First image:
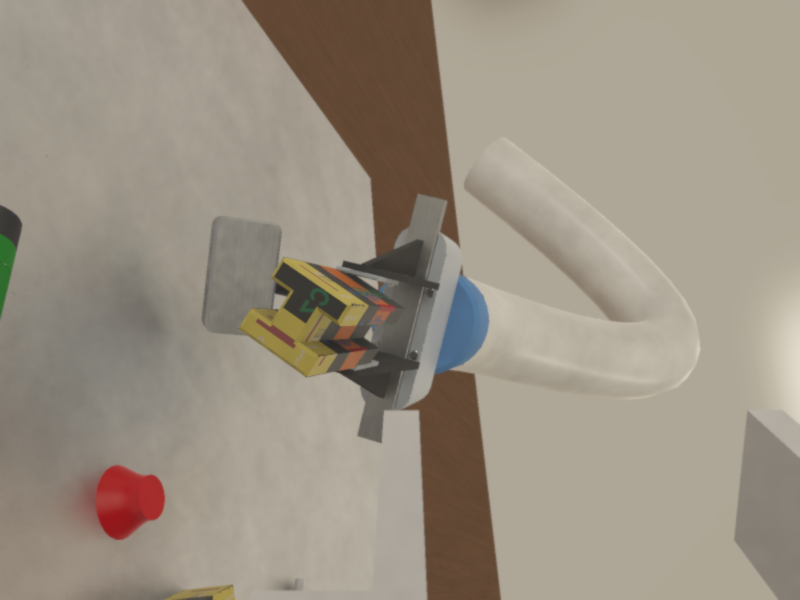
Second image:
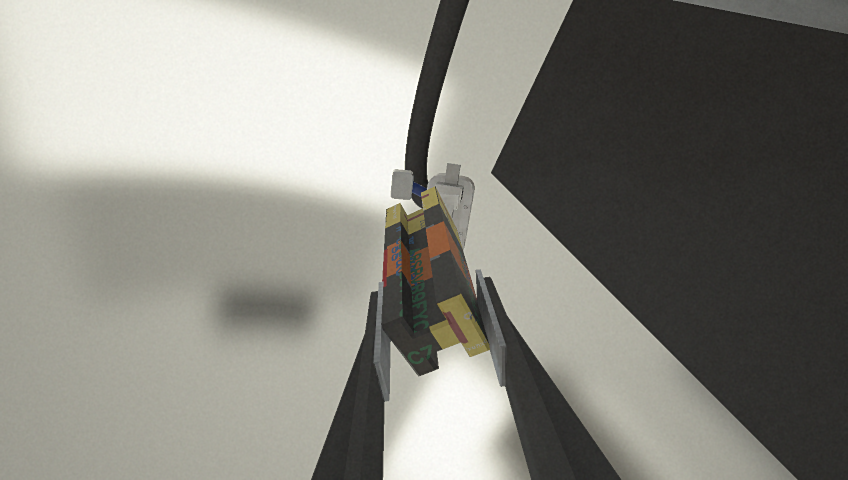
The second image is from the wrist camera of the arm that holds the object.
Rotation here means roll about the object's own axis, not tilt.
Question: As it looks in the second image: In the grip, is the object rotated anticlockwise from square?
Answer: yes
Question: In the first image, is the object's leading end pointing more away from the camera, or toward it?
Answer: toward
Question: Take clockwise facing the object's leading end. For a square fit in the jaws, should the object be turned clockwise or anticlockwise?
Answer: anticlockwise
